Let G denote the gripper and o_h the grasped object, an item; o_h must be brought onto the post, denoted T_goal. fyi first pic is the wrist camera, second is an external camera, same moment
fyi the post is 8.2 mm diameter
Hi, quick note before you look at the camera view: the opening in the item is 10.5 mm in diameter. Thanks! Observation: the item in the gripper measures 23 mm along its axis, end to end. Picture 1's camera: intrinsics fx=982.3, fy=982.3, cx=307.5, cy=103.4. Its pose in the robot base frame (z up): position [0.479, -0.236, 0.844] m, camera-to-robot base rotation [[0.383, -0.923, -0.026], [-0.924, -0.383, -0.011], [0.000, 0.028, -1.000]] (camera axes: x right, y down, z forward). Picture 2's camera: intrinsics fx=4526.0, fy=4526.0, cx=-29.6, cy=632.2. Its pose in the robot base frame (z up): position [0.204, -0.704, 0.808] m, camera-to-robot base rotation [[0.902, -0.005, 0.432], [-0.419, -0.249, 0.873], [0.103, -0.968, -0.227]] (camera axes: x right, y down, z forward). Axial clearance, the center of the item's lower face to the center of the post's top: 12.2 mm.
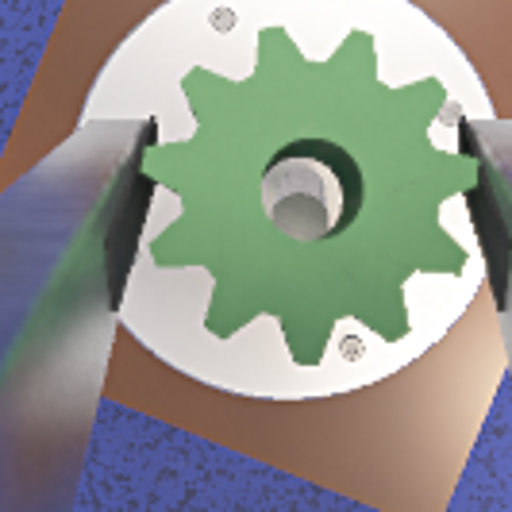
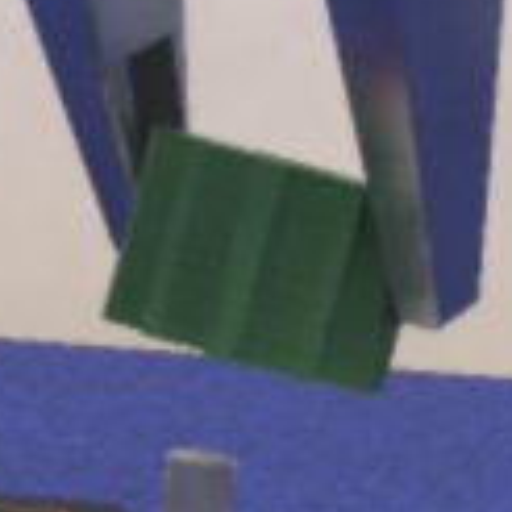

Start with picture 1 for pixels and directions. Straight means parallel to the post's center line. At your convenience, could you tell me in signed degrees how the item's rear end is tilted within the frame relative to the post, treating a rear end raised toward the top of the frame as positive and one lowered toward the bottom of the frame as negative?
+10°
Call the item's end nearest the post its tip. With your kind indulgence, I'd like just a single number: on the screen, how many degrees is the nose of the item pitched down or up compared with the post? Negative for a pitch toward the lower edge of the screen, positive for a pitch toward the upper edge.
-10°
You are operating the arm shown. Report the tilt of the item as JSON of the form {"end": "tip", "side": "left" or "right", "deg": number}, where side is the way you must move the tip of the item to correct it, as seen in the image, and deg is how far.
{"end": "tip", "side": "right", "deg": 4}
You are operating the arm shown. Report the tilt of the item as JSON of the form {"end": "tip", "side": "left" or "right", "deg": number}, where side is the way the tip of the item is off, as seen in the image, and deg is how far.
{"end": "tip", "side": "left", "deg": 4}
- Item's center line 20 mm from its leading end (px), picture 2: (285, 190)
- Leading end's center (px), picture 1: (300, 199)
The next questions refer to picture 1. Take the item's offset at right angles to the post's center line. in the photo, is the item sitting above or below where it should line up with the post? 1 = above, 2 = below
1
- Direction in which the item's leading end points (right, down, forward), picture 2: [-0.26, 0.96, 0.14]
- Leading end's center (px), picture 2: (240, 354)
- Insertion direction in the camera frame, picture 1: [0.00, -0.03, 1.00]
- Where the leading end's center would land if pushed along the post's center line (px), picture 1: (300, 188)
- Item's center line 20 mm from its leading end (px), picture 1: (310, 190)
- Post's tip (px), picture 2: (202, 457)
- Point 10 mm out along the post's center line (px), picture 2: (211, 374)
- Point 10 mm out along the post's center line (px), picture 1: (299, 234)
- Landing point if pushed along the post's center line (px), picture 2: (228, 454)
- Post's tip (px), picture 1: (300, 222)
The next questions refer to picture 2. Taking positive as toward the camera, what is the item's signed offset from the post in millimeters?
-4 mm
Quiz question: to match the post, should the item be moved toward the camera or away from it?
Toward it
